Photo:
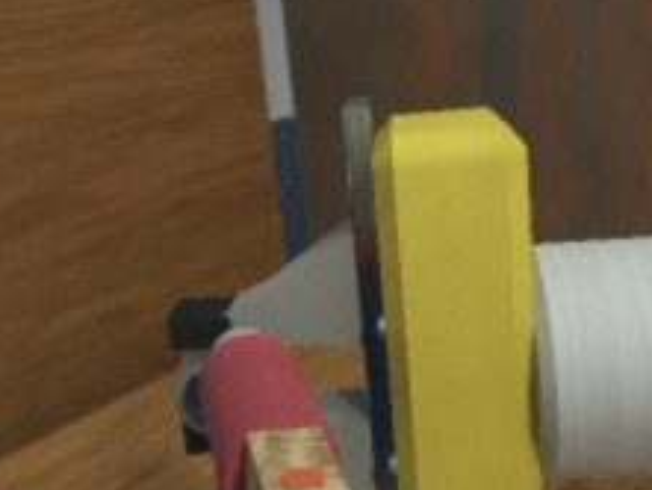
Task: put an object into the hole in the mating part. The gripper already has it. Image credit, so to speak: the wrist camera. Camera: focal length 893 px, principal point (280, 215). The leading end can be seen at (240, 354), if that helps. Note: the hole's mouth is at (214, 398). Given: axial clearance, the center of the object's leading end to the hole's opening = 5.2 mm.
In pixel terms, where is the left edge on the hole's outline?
(182, 397)
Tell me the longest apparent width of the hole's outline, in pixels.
64
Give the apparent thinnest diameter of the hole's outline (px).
59
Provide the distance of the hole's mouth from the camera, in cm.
22.0 cm
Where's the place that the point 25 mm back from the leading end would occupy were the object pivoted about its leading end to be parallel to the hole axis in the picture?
(240, 402)
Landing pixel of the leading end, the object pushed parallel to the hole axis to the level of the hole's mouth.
(240, 346)
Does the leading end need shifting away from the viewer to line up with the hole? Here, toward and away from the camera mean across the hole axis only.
Yes
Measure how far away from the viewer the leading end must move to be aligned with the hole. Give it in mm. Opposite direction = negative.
13.7
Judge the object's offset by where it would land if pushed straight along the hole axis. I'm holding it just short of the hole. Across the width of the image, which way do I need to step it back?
To the left.
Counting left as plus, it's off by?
-5.7 mm
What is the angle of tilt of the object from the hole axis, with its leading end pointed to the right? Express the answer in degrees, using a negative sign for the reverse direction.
-8
